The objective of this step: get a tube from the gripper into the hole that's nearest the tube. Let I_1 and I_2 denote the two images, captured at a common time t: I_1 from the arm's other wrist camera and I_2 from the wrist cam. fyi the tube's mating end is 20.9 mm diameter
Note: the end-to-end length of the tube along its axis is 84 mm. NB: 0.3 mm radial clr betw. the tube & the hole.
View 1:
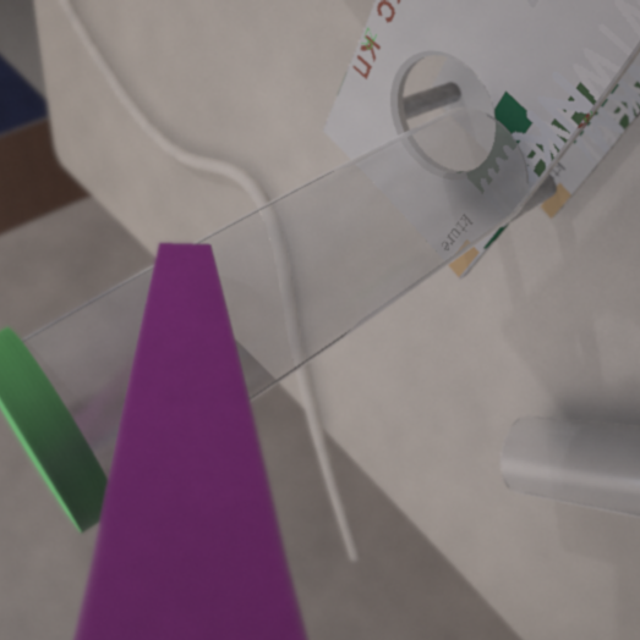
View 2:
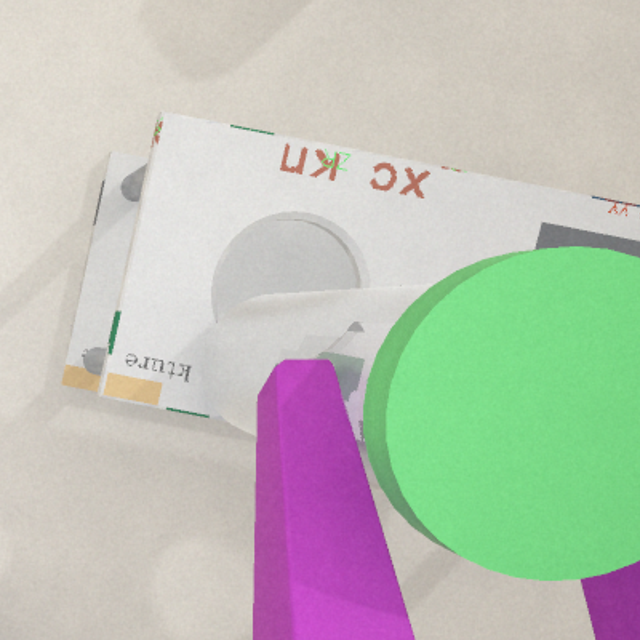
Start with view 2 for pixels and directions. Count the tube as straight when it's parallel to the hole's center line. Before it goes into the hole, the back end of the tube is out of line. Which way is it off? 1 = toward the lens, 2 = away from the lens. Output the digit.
1

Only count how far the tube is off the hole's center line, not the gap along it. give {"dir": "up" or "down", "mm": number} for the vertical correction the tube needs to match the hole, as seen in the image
{"dir": "up", "mm": 10.8}

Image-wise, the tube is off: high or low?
Low

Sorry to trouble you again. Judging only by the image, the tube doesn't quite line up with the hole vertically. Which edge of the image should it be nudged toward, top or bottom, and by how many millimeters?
Top, 10.8 mm

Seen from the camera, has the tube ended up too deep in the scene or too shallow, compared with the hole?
Too shallow
